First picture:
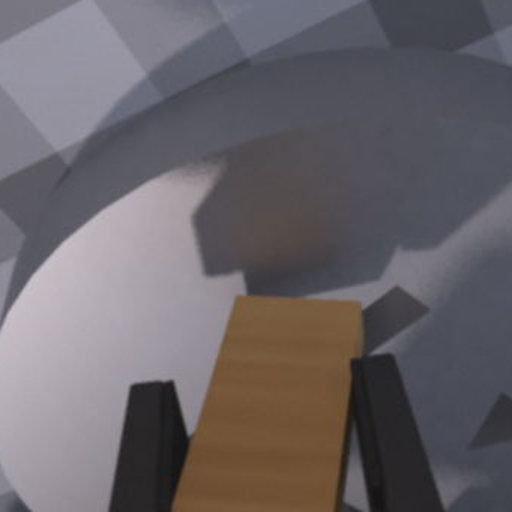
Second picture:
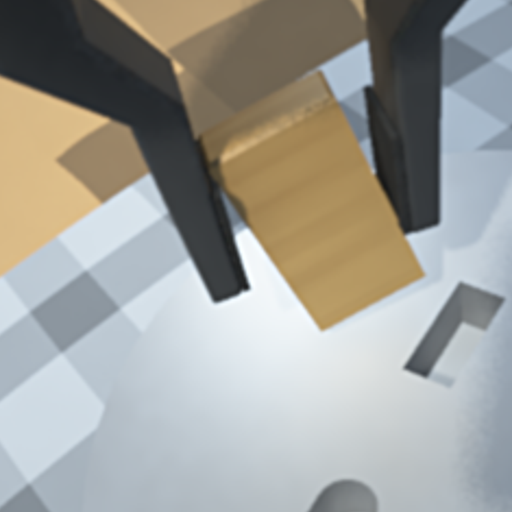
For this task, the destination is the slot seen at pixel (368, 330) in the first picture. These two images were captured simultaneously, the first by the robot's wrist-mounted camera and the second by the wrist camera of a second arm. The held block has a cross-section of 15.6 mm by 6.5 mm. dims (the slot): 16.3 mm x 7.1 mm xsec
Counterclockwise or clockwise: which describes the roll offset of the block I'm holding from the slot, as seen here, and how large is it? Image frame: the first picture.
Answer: Clockwise, 40°.

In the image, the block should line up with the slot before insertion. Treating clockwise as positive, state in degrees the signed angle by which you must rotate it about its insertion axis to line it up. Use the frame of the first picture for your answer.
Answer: -40°

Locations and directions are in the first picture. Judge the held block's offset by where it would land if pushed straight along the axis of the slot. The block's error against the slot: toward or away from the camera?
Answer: Toward

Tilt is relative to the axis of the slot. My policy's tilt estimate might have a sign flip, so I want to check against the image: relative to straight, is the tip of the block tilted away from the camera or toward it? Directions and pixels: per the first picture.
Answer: The tip is tilted away from the camera.

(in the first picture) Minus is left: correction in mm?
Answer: 8.3 mm

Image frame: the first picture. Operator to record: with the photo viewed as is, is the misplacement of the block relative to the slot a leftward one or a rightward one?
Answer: Leftward

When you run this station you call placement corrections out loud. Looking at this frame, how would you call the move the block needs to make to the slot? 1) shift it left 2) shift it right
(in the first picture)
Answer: 2

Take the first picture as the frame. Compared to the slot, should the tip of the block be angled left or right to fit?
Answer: Left.

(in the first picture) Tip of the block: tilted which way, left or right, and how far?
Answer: 14° to the right
